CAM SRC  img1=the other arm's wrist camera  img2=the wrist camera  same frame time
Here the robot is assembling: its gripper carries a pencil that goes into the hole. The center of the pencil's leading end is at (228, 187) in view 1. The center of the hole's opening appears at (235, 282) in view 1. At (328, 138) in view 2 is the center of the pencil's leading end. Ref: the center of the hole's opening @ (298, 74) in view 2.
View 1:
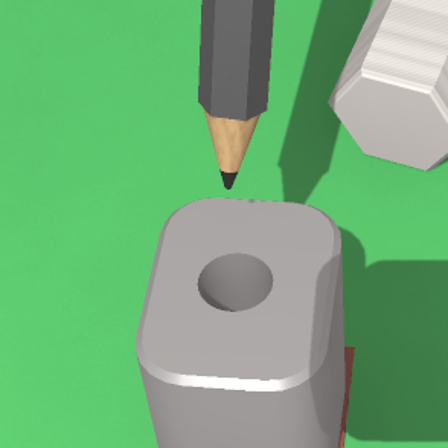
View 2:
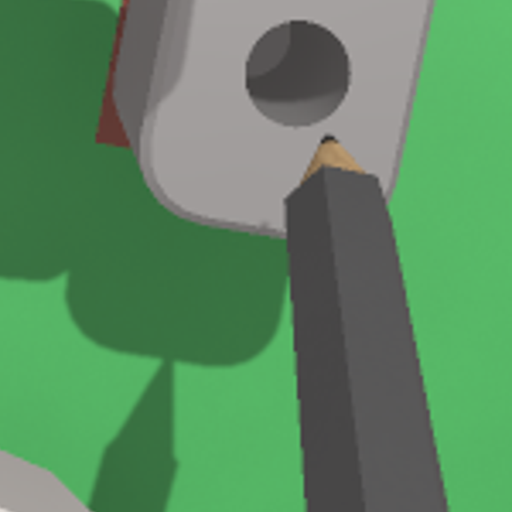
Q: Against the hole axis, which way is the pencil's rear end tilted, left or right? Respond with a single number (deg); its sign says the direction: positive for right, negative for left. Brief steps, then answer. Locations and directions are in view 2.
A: Leading end at (328, 138)
50 mm back along its center line: (374, 485)
If it were straight, that would be at (490, 288)
The difference has a component of 100.8 px left
At about 13.72 px/mm, that's 100.8 / 13.72 = 7.3 mm
Its rear end leans asin(7.3 / 50) = 8° that way, so its leading end points right
Final answer: -8
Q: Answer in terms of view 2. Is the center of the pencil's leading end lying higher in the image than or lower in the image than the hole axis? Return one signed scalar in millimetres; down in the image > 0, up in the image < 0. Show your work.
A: Leading end at (328, 138), hole at (298, 74)
Gap along the axis ≈ 18.5 mm
Pushed straight in, it lands at (292, 105)
Its miss has a component of 31.6 px down in the image
Scale that way ≈ 8.35 px/mm
Offset = 31.6 / 8.35 = 3.8 mm
Final answer: 3.8
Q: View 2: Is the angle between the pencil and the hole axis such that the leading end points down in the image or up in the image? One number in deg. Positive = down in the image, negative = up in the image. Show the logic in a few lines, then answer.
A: Leading end at (328, 138)
50 mm back along its center line: (374, 485)
If it were straight, that would be at (490, 288)
The difference has a component of 208.6 px down in the image
At about 13.74 px/mm, that's 208.6 / 13.74 = 15.2 mm
Its rear end leans asin(15.2 / 50) = 18° that way, so its leading end points up in the image
Final answer: -18
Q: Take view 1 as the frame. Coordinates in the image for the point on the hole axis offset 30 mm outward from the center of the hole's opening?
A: (218, 152)
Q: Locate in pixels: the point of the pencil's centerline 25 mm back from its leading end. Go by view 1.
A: (236, 35)
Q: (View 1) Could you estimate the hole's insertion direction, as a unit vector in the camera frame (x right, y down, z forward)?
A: [0.01, 0.55, 0.83]
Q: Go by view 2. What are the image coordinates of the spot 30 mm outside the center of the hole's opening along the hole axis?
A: (361, 124)
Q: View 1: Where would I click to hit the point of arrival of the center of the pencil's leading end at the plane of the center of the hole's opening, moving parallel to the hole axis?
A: (237, 264)
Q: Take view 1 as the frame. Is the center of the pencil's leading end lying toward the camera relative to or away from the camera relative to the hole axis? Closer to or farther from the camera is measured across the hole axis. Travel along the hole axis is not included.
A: Away
